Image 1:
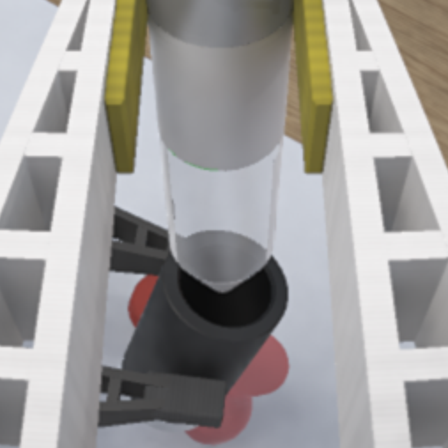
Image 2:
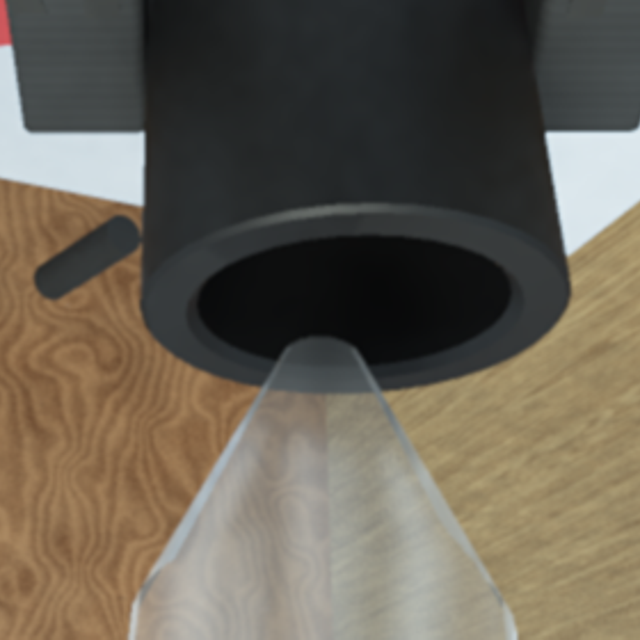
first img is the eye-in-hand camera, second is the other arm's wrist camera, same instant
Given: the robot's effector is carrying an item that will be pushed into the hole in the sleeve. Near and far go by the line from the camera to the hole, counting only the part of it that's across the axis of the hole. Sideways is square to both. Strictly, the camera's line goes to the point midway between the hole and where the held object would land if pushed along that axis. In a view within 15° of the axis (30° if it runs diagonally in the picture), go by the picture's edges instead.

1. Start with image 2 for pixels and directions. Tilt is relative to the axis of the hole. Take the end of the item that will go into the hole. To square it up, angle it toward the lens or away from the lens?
Toward the lens
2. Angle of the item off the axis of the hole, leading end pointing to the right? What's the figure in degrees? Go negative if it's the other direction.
2
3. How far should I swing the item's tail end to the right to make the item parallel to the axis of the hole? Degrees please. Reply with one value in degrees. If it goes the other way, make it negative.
2
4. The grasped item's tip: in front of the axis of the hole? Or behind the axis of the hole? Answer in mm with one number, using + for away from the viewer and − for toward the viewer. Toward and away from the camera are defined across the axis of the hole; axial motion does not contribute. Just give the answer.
-2.4
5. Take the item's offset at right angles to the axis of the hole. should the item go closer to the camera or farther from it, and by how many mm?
farther from the camera, 2.4 mm
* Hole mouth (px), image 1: [227, 283]
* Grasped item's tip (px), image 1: [222, 281]
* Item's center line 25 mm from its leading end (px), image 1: [221, 222]
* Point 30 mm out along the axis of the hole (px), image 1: [267, 210]
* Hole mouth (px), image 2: [353, 314]
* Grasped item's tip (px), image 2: [321, 362]
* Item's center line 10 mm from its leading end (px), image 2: [321, 492]
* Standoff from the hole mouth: 4.5 mm
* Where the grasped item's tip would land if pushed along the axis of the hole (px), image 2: [317, 301]
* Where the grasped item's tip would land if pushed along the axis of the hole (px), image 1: [217, 290]
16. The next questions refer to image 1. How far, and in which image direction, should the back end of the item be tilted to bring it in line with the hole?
13° to the right
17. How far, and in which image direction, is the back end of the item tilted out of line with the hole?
13° to the left
